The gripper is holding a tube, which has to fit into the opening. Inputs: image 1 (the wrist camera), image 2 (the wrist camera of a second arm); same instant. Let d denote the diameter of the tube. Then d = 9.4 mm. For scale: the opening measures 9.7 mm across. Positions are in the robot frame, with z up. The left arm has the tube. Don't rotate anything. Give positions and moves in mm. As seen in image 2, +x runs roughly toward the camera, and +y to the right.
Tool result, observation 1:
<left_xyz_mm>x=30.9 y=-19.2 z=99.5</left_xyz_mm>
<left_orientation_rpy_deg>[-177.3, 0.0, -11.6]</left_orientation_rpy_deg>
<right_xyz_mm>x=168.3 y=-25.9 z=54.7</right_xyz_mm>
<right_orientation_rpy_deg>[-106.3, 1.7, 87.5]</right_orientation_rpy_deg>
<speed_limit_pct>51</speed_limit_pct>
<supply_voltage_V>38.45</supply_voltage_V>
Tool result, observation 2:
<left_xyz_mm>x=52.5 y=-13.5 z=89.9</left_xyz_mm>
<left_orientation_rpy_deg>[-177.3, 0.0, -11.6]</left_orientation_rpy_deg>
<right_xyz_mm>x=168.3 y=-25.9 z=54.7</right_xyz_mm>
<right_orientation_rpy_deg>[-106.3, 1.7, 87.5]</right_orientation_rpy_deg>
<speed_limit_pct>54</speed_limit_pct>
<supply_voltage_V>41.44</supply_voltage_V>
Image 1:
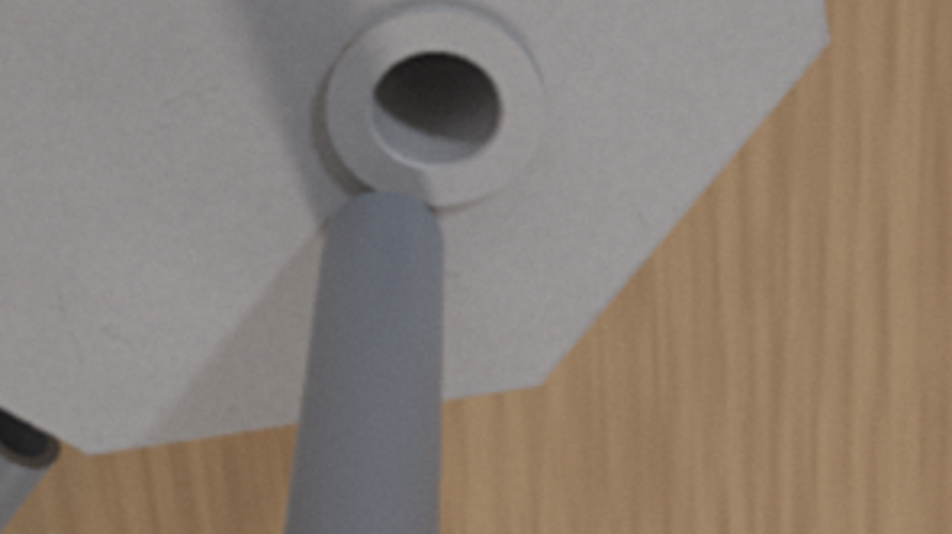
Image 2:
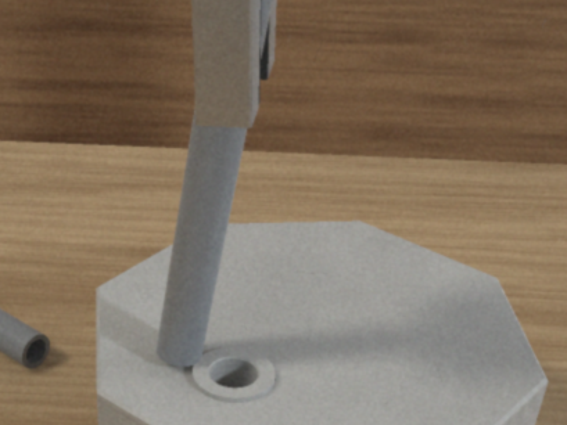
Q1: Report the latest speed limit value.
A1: 54%
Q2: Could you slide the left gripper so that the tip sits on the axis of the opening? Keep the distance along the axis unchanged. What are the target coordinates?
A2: x=58.0 y=-2.7 z=89.9
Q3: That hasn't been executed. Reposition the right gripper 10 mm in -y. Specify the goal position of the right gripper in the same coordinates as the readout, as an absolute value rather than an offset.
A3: x=168.3 y=-35.9 z=54.7
